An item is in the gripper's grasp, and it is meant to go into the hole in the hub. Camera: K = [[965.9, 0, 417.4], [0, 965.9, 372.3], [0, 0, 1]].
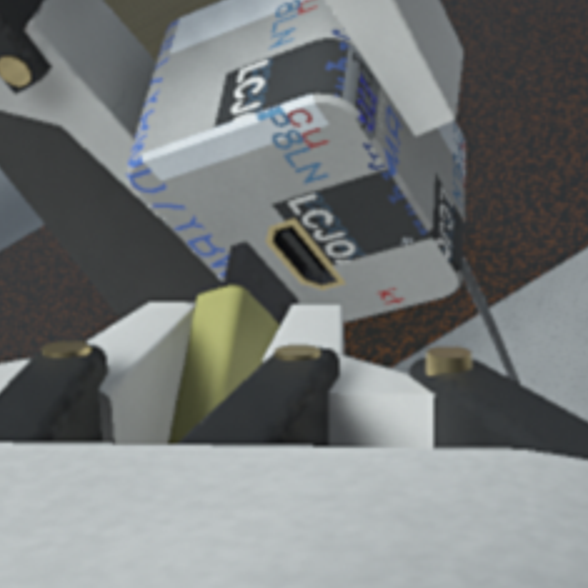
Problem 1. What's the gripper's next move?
Move the item 6 mm right and 8 mm farther from the camera. Then slide it straight in.
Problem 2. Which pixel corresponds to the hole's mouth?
[302, 257]
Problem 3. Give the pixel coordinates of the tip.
[260, 273]
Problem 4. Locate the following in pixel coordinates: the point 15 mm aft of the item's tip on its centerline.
[246, 359]
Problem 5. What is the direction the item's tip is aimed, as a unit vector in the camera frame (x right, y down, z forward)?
[0.04, -0.83, 0.55]
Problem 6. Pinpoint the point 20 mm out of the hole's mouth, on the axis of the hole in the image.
[287, 363]
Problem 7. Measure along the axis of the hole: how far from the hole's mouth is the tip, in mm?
11 mm
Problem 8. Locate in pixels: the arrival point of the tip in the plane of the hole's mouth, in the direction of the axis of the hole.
[270, 218]
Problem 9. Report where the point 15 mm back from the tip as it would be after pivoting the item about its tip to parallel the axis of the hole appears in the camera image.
[246, 359]
